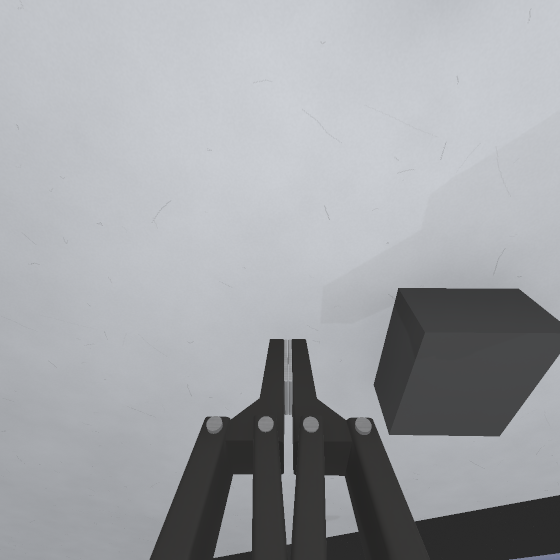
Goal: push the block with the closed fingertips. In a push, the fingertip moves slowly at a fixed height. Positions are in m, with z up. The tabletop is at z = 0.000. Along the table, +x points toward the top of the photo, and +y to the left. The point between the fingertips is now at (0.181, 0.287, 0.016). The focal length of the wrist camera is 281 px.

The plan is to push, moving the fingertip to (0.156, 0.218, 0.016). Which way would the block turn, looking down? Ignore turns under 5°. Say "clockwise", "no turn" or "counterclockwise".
counterclockwise

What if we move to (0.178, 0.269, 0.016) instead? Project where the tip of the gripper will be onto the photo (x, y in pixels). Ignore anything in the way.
(329, 361)

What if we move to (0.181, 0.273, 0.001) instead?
(318, 334)
